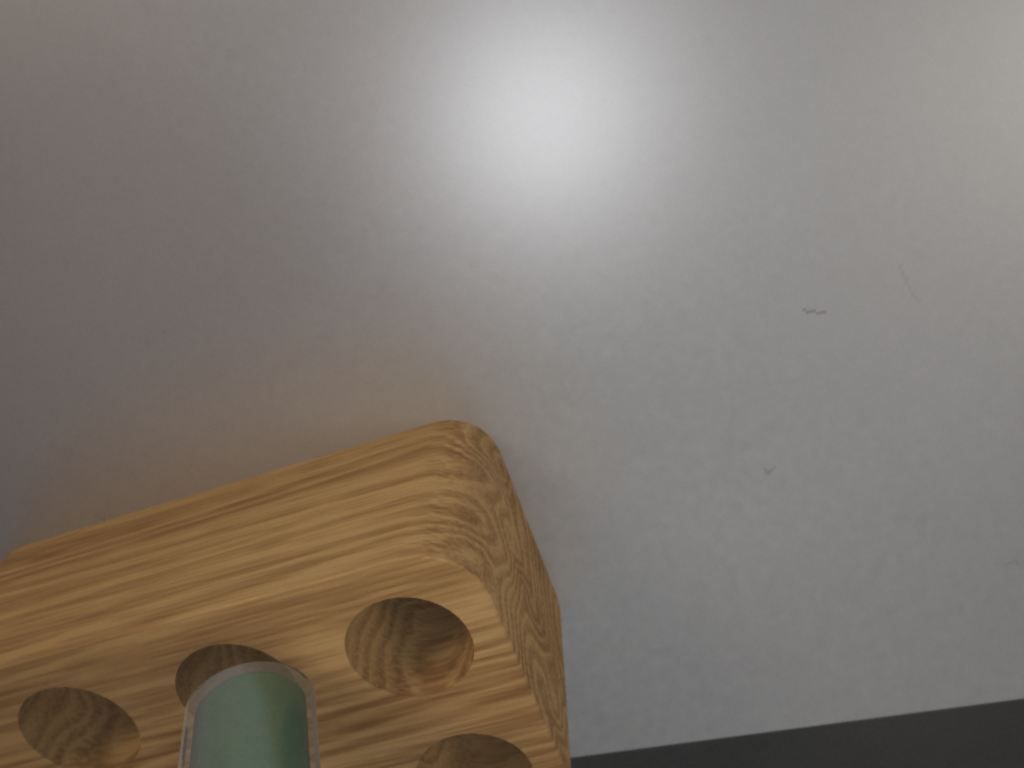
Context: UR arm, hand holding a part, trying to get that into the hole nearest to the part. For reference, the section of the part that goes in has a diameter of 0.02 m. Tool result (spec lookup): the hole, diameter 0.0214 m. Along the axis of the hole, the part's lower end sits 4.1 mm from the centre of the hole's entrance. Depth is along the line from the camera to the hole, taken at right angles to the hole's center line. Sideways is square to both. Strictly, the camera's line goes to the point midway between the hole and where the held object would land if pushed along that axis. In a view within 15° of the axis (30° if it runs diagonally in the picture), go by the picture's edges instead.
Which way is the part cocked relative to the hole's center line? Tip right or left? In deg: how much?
left, 18 degrees
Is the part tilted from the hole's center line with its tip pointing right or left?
left
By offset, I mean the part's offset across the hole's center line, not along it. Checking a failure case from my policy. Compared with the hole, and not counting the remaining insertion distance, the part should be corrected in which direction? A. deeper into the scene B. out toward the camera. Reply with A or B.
A
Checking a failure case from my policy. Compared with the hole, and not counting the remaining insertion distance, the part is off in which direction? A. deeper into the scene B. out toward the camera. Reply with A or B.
B
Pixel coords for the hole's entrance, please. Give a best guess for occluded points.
(238, 691)
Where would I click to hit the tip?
(251, 703)
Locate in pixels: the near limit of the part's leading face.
(269, 661)
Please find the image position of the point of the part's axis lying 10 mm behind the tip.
(250, 756)
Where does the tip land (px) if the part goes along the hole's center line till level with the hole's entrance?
(260, 683)
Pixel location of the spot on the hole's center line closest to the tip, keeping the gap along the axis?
(228, 711)
